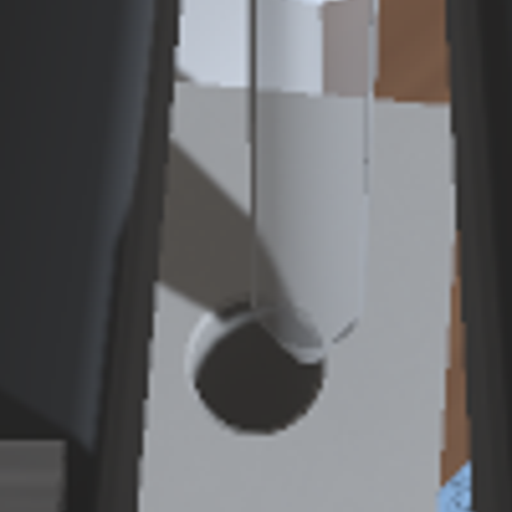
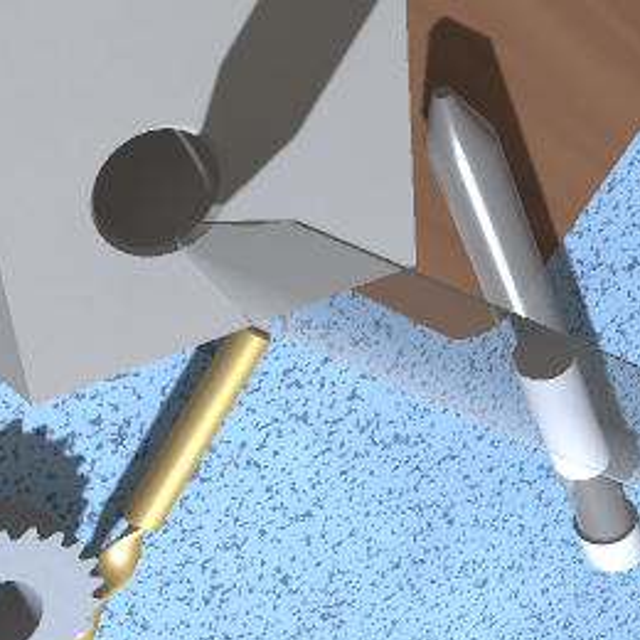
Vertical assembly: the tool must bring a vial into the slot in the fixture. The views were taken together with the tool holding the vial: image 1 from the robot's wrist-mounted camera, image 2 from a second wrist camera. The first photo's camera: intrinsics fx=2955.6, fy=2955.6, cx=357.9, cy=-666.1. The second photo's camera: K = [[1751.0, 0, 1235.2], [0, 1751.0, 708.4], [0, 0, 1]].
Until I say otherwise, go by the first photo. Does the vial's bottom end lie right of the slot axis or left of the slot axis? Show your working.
Tip at [307, 351], slot at [255, 363]
Gap along the axis ≈ 0.5 mm
Pushed straight in, it lands at [307, 353]
Its miss has a component of 51.9 px right
Scale that way ≈ 13.19 px/mm
Offset = 51.9 / 13.19 = 3.9 mm
So: Right

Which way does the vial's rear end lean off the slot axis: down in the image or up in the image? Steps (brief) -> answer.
Tip at [307, 351]
30 mm back along its center line: [311, 119]
If it were straight, that would be at [316, 237]
The difference has a component of 123.7 px up in the image
At about 14.57 px/mm, that's 123.7 / 14.57 = 8.5 mm
Its rear end leans asin(8.5 / 30) = 16° that way, so its tip points down in the image
So: Up

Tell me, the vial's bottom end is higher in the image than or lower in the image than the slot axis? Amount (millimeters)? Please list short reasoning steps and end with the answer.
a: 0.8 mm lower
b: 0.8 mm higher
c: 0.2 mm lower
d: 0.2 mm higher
Tip at [307, 351], slot at [255, 363]
Gap along the axis ≈ 0.5 mm
Pushed straight in, it lands at [307, 353]
Its miss has a component of 10.2 px up in the image
Scale that way ≈ 13.55 px/mm
Offset = 10.2 / 13.55 = 0.8 mm
So: b

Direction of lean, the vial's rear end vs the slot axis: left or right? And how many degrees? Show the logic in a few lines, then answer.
Tip at [307, 351]
30 mm back along its center line: [311, 119]
If it were straight, that would be at [316, 237]
The difference has a component of 5.4 px left
At about 14.65 px/mm, that's 5.4 / 14.65 = 0.4 mm
Its rear end leans asin(0.4 / 30) = 1° that way, so its tip points right
So: 1 degree left
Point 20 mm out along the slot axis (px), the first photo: [256, 291]
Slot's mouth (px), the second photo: [162, 192]
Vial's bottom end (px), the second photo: [186, 235]
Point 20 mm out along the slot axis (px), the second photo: [349, 337]
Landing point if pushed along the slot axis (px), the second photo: [182, 232]

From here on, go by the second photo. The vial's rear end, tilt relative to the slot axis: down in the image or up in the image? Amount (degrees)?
14 degrees up
